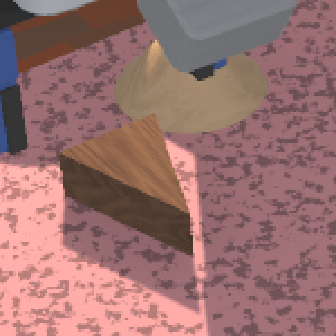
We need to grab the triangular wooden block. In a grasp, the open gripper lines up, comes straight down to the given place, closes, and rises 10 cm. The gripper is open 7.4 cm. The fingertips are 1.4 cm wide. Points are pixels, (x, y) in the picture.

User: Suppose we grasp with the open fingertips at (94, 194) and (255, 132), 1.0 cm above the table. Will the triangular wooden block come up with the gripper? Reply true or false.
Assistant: false
